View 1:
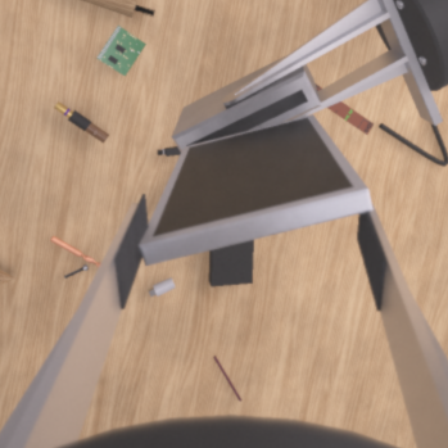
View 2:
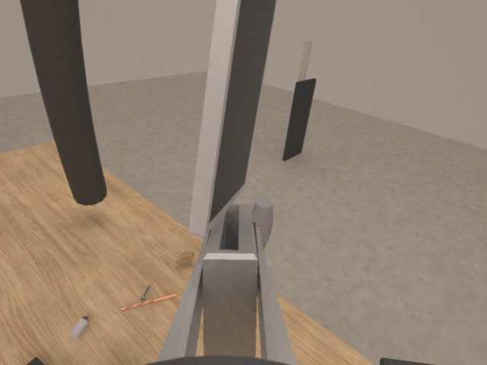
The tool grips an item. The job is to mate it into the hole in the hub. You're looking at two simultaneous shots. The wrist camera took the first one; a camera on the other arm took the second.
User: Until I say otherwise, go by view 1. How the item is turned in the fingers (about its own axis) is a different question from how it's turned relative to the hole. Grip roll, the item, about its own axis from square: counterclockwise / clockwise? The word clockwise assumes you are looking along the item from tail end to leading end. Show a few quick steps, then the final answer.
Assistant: Across its leading end, its midline runs from [187, 152] to [312, 120]
Square in the fingers, that would run from [184, 137] to [314, 136]
So it's rolled about 14° counterclockwise
=> counterclockwise

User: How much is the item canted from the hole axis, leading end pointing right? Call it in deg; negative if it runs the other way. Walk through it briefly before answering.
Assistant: Leading end at [249, 136]
50 mm back along its center line: [251, 160]
If it were straight, that would be at [247, 179]
The difference has a component of 2.7 px right
At about 2.22 px/mm, that's 2.7 / 2.22 = 1.2 mm
Its tail end leans asin(1.2 / 50) = 1° that way, so its leading end points left
=> -1

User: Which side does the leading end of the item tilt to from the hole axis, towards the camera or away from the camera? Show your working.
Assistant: Leading end at [249, 136]
50 mm back along its center line: [251, 160]
If it were straight, that would be at [247, 179]
The difference has a component of 18.5 px towards the camera
At about 1.99 px/mm, that's 18.5 / 1.99 = 9.3 mm
Its tail end leans asin(9.3 / 50) = 11° that way, so its leading end points away from the camera
=> away

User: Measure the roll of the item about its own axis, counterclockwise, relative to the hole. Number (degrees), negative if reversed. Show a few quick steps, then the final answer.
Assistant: Across its leading end, its midline runs from [187, 152] to [312, 120]
Matched to the hole, that would run from [193, 166] to [307, 106]
So it's rolled about 13° clockwise
=> -13

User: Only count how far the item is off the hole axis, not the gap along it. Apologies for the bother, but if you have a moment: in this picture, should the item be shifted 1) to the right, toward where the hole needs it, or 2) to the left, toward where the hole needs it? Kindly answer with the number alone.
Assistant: 2

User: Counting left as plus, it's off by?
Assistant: -2.8 mm

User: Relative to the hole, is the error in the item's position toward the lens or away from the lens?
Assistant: Away from the lens
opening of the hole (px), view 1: [245, 123]
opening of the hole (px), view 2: [231, 222]
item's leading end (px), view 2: [222, 207]
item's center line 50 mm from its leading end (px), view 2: [237, 109]
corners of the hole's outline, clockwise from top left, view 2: [226, 205], [239, 205], [238, 250], [219, 249]
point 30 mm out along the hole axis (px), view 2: [231, 165]
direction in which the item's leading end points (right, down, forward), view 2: [-0.16, 0.94, 0.29]
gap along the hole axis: 8.3 mm
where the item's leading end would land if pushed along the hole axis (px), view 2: [222, 222]
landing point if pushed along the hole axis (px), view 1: [250, 131]
